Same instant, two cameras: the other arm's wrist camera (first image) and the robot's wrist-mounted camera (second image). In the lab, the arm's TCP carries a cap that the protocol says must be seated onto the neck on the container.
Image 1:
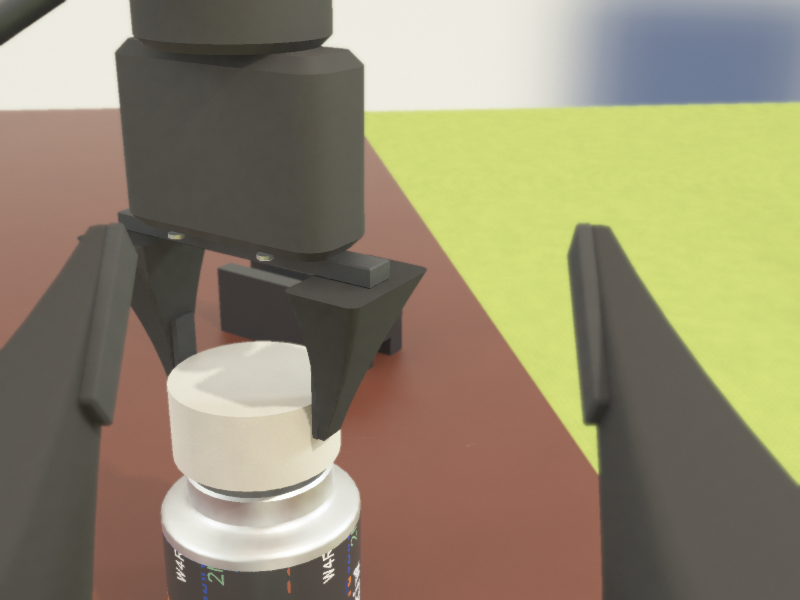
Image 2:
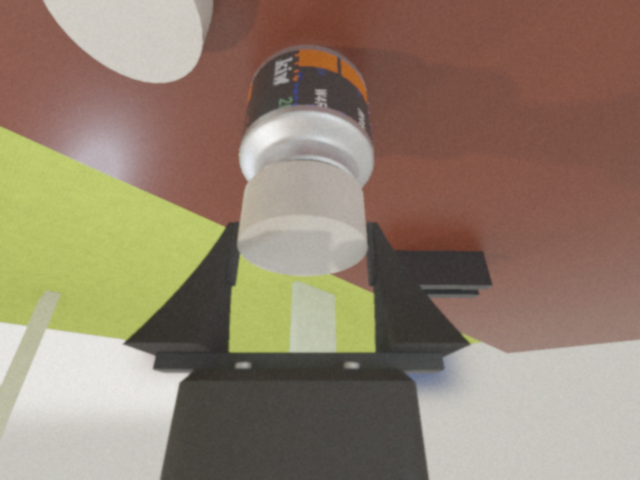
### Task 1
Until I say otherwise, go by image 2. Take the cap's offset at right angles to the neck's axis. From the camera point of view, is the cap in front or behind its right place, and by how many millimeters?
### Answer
In front, 2 mm

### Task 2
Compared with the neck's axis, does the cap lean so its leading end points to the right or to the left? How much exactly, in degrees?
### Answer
0 deg
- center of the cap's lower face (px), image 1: (257, 446)
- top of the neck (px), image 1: (259, 458)
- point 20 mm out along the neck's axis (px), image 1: (257, 405)
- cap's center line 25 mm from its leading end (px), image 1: (254, 377)
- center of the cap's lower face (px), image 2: (304, 201)
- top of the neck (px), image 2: (306, 194)
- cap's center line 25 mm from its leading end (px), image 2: (302, 249)
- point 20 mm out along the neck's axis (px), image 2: (305, 230)
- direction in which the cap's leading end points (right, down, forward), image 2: [0.00, -0.88, 0.47]
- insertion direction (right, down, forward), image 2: [0.00, -0.88, 0.47]
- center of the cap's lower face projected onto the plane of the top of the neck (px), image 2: (304, 191)
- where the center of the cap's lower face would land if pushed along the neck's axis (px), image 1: (258, 461)
